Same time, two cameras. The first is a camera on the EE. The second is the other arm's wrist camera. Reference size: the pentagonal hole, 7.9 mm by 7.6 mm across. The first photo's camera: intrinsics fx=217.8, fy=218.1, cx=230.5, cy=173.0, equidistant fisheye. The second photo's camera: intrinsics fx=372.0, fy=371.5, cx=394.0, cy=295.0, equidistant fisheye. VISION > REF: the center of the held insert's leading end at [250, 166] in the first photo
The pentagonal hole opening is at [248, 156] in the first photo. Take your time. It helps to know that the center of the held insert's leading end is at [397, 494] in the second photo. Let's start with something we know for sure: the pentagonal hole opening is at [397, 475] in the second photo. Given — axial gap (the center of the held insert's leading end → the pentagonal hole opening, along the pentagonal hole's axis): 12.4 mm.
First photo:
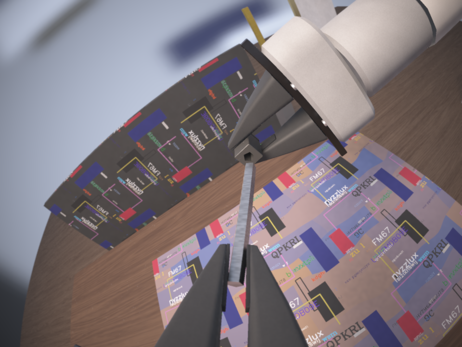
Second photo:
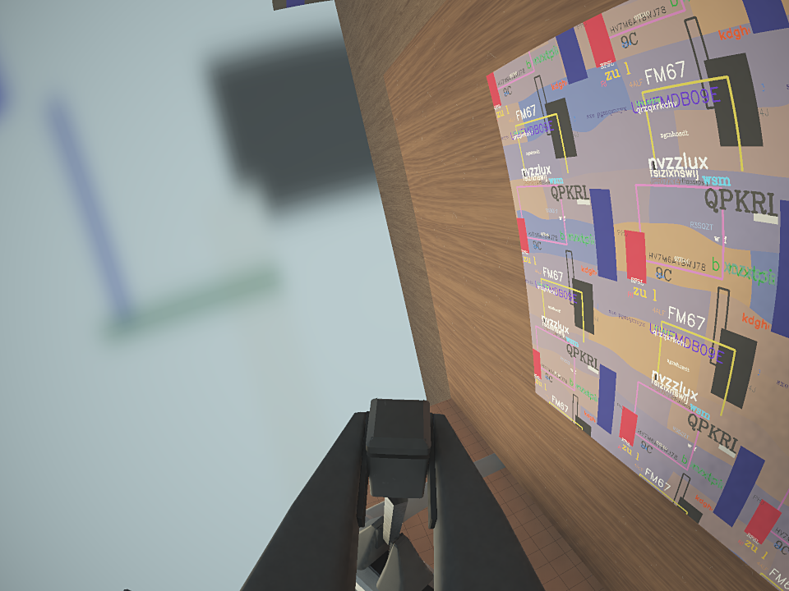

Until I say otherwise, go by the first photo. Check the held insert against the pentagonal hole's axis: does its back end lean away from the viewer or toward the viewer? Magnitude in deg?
4.6° away
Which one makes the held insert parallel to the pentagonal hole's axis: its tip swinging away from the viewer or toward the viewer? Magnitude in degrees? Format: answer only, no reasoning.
4.6° away
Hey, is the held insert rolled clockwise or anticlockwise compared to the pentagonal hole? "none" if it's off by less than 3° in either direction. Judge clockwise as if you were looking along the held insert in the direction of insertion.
Clockwise
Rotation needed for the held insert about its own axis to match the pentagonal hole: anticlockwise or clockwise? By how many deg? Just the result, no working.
20.1° anticlockwise
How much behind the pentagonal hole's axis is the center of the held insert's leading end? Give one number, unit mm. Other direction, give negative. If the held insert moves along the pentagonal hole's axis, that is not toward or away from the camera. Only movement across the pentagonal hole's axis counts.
0
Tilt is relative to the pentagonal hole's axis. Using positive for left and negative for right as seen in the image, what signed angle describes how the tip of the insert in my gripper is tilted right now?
-8.9°
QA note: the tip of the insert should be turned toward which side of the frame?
Left
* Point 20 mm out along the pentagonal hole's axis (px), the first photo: [251, 173]
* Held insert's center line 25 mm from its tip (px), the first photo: [247, 193]
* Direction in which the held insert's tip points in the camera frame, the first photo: [0.14, -0.66, 0.74]
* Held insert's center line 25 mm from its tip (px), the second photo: [394, 513]
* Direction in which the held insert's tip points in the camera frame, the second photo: [0.04, -0.74, -0.67]
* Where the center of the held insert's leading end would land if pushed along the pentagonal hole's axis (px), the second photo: [398, 475]
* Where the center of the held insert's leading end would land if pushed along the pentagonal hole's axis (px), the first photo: [249, 156]
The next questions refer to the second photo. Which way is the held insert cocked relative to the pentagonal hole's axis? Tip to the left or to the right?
Right
